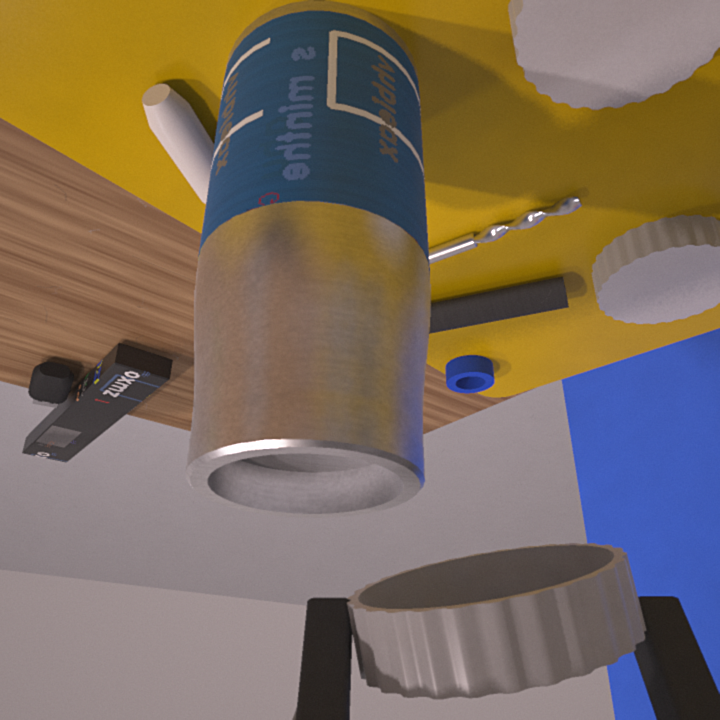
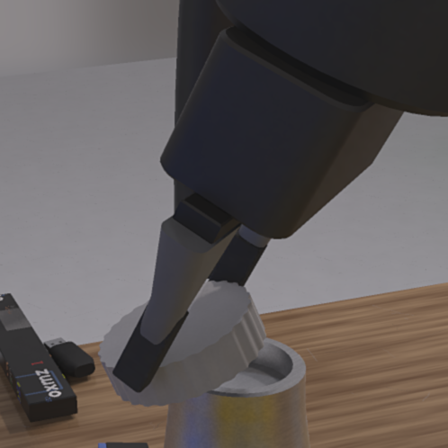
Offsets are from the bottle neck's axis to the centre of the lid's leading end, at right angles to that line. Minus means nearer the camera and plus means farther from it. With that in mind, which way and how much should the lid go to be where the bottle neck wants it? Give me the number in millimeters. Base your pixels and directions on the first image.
-2.2 mm

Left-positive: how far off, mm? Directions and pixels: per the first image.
-32.4 mm

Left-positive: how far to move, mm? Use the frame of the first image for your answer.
32.4 mm

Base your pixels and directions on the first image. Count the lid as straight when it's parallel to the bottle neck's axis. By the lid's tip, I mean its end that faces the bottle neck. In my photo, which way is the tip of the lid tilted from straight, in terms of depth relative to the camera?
Toward the camera

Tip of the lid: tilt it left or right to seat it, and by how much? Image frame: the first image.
Right by 10°

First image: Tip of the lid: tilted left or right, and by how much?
Left by 10°
